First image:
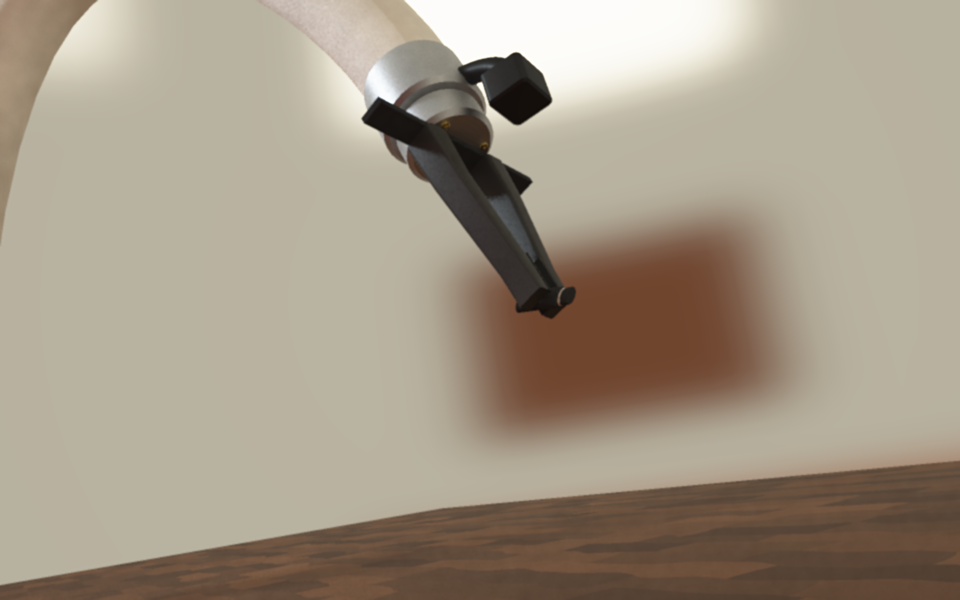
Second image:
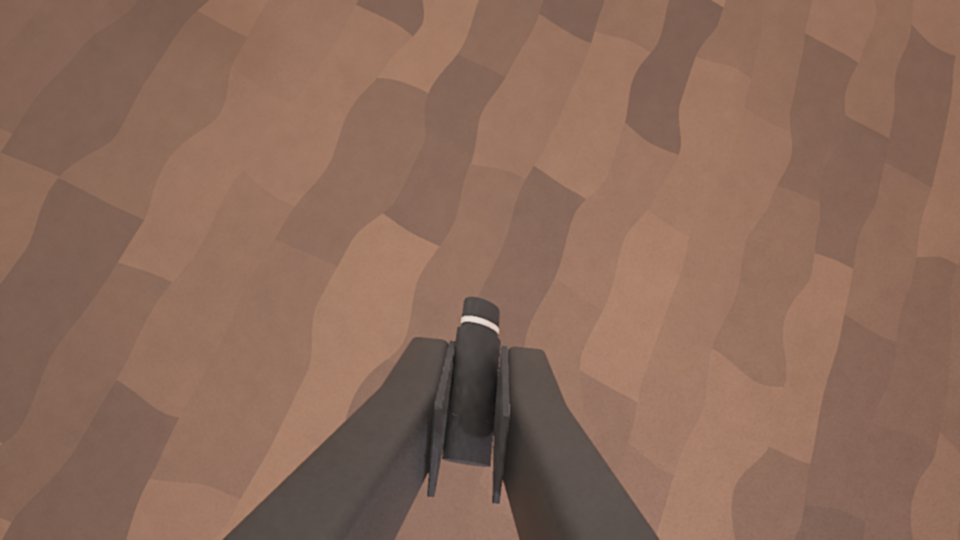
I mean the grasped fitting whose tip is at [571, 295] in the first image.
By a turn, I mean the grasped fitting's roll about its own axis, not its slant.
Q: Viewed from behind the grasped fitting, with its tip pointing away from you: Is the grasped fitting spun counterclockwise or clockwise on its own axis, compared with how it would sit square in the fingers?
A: Counterclockwise

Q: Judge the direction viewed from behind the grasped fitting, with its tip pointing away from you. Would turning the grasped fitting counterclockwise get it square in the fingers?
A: No

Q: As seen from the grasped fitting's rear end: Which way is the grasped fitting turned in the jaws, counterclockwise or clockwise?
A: Counterclockwise

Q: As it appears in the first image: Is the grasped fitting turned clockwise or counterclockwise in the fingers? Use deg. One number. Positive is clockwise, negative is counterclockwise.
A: 32
